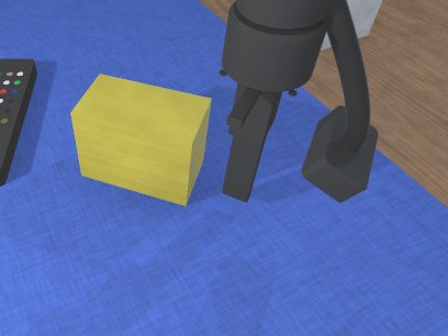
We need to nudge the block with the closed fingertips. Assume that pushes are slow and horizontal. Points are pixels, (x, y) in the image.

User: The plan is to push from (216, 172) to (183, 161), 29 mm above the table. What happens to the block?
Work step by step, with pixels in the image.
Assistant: In the image, it goes mostly left.
The center of mass is at (142, 139). Projected to the push's height, it's at (142, 147).
The push's line passes through the center of mass.
Pushing left, through the center of mass, slides it with almost no turn.
Answer: It slides along with almost no turn.
